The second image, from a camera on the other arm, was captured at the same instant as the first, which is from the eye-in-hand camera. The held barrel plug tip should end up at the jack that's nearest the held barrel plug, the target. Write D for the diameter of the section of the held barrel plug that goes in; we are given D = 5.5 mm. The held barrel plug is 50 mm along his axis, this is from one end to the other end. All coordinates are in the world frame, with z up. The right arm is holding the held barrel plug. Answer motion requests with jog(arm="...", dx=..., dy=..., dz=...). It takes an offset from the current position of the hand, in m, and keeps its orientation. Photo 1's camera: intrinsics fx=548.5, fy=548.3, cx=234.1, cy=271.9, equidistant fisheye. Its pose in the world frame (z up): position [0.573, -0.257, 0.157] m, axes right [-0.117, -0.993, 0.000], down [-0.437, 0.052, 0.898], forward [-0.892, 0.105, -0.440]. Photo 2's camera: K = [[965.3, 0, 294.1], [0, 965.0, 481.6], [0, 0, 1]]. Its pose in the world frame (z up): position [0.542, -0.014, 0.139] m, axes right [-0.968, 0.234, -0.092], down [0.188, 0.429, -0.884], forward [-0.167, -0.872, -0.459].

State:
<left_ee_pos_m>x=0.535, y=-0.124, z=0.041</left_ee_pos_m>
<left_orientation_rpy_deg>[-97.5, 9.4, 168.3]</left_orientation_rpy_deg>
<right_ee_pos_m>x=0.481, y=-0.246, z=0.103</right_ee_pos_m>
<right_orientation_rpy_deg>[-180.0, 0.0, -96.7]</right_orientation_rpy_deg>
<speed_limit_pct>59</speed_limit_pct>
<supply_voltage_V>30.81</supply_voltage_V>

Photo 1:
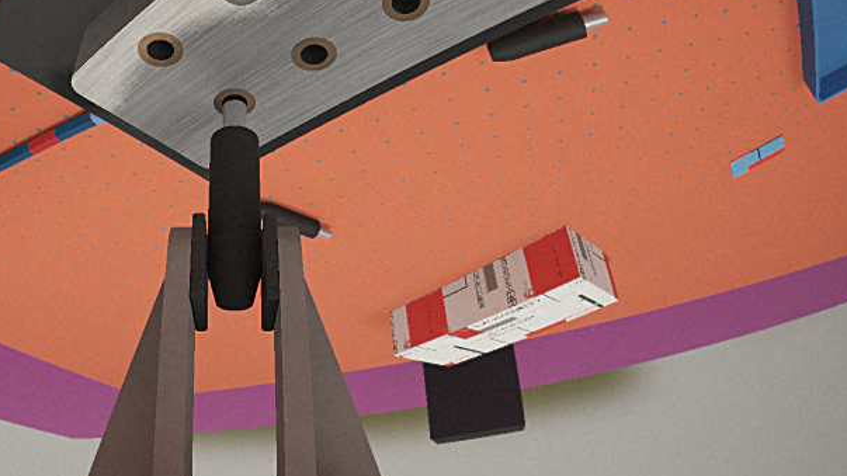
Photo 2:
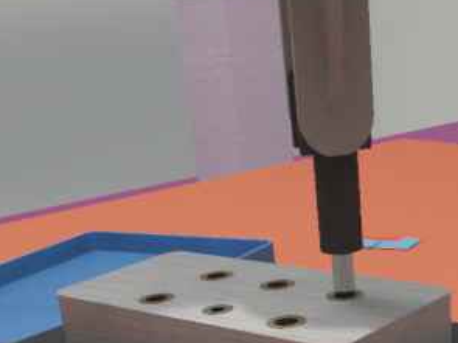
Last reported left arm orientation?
[-97.5, 9.4, 168.3]
